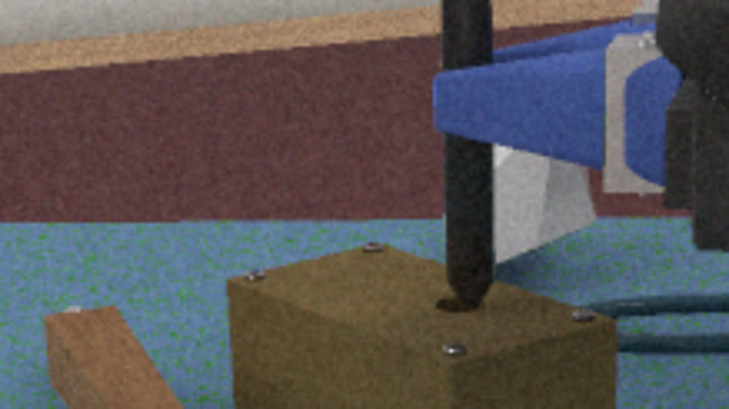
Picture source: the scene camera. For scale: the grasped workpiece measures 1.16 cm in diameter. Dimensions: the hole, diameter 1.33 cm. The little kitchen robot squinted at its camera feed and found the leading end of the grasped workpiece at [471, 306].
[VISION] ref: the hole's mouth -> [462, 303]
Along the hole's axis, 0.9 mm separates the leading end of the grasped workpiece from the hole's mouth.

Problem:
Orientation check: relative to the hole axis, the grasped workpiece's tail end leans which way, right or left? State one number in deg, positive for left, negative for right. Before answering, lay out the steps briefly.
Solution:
Bottom at [471, 306]
50 mm back along its center line: [467, 98]
If it were straight, that would be at [467, 98]
The difference has a component of 0.0 px left
At about 4.36 px/mm, that's 0.0 / 4.36 = 0.0 mm
Its tail end leans asin(0.0 / 50) = 0° that way
So: 0

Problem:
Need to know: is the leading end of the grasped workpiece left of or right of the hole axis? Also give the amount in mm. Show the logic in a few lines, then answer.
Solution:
Bottom at [471, 306], hole at [462, 303]
Gap along the axis ≈ 0.9 mm
Pushed straight in, it lands at [471, 310]
Its miss has a component of 9.1 px right
Scale that way ≈ 4.17 px/mm
Offset = 9.1 / 4.17 = 2.2 mm
So: right, 2.2 mm
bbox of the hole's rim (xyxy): [434, 296, 489, 311]
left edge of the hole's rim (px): [434, 305]
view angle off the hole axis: 73 degrees
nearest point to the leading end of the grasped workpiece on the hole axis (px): [462, 300]
